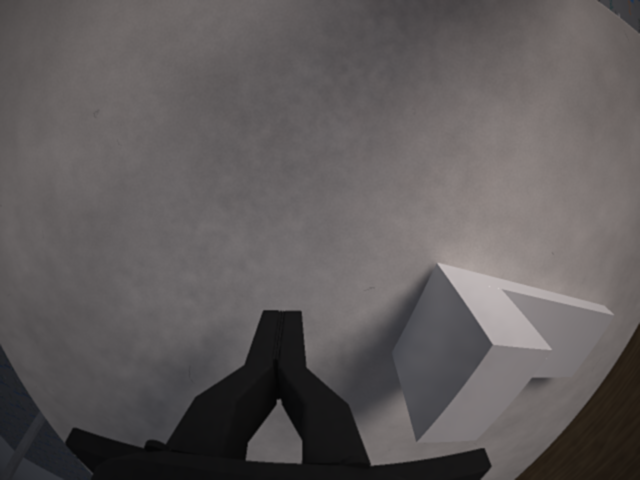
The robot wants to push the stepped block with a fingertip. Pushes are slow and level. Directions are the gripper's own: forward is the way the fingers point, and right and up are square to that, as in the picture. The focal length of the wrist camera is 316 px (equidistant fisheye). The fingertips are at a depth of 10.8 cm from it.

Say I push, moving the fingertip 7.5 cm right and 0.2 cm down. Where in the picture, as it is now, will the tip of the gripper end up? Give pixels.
[478, 328]

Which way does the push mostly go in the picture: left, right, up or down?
right

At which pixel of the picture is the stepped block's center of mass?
[504, 345]

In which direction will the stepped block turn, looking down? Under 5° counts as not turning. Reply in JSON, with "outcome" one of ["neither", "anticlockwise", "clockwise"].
{"outcome": "clockwise"}

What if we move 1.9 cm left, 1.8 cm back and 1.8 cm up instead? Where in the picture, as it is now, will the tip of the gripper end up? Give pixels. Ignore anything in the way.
[208, 321]

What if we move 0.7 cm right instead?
[301, 332]
